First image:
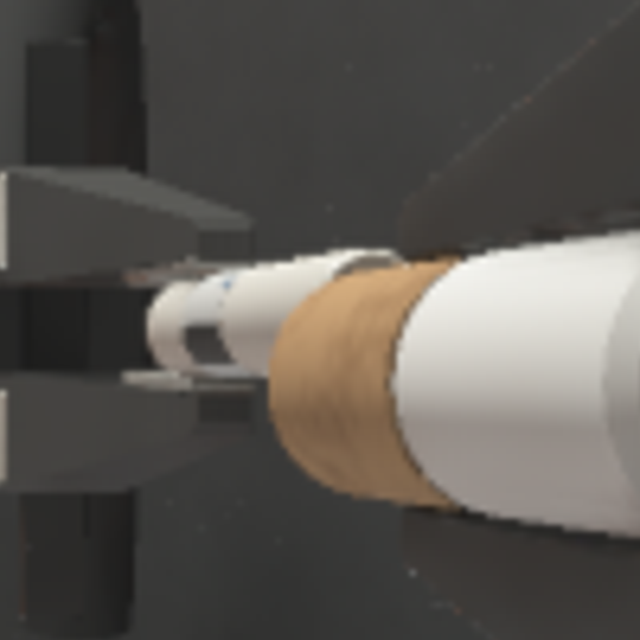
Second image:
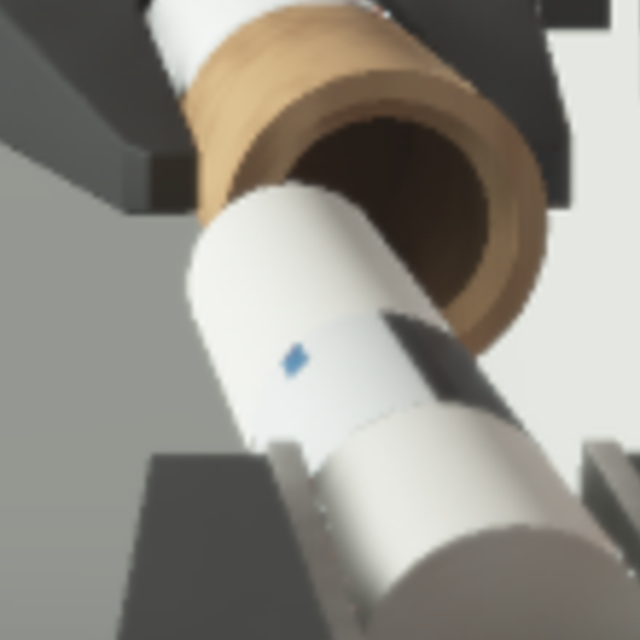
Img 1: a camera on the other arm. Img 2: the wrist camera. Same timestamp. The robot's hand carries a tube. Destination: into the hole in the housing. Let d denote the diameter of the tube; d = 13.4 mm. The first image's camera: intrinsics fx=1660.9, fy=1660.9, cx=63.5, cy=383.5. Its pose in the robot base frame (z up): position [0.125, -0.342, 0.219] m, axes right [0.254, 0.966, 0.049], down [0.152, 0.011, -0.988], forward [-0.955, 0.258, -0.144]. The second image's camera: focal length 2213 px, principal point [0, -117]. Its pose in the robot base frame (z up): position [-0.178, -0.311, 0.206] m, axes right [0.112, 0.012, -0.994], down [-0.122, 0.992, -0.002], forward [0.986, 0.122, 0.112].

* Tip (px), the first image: [374, 311]
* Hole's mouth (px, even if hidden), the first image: [372, 384]
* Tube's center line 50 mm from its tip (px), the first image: [209, 327]
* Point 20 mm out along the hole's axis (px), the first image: [294, 384]
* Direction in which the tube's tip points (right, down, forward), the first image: [0.26, 0.00, -0.97]
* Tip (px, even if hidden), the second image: [286, 277]
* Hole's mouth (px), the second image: [386, 230]
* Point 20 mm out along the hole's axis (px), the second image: [457, 323]
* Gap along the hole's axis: 4 mm
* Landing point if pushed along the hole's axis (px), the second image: [277, 261]
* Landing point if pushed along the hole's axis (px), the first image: [390, 310]
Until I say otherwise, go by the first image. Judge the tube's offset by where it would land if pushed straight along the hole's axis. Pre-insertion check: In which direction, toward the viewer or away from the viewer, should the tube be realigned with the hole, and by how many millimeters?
Toward the viewer, 2 mm
